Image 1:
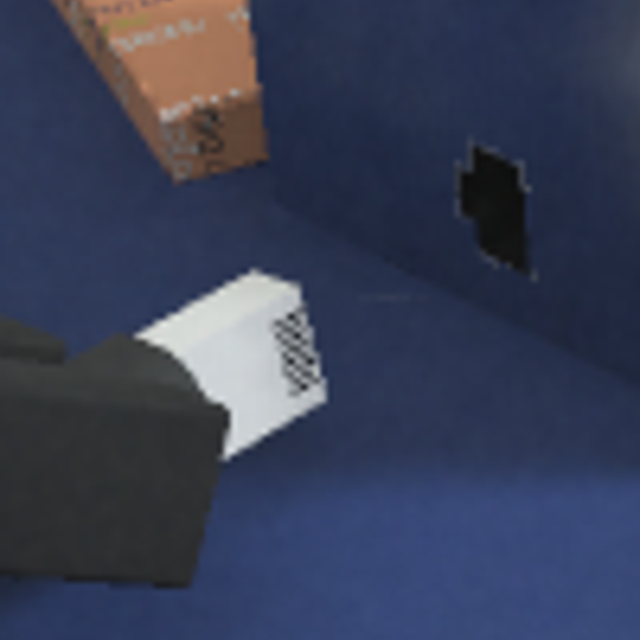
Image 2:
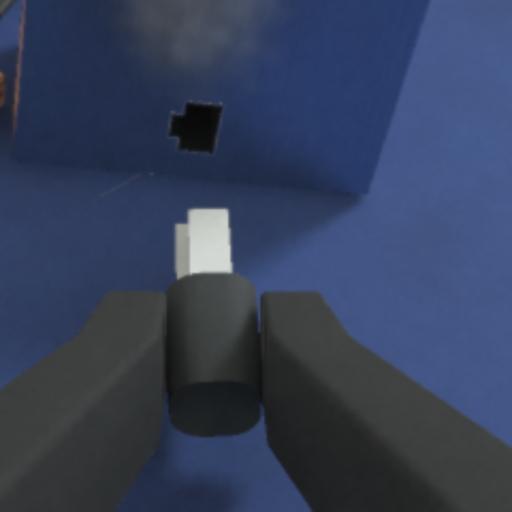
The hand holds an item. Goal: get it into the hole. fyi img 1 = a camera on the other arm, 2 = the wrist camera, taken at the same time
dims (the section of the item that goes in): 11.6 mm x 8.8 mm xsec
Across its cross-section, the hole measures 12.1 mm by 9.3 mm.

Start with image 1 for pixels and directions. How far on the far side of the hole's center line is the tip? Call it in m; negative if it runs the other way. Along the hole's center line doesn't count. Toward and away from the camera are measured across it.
-0.001
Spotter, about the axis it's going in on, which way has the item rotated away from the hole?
Counterclockwise
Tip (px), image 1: [291, 334]
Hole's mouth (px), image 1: [500, 209]
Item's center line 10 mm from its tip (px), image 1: [208, 381]
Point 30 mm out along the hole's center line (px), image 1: [268, 341]
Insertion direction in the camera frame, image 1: [0.68, -0.51, 0.53]
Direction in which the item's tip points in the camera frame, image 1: [0.68, -0.51, 0.53]
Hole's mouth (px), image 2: [199, 128]
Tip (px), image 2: [208, 232]
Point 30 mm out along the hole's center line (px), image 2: [203, 241]
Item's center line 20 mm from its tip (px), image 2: [211, 324]
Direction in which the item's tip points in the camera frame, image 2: [-0.03, -0.55, 0.84]
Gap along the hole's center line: 0.028 m
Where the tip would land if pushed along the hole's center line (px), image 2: [203, 128]
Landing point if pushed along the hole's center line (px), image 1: [505, 212]
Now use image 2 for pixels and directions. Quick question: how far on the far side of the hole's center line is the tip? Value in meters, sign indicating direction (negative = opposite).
0.000
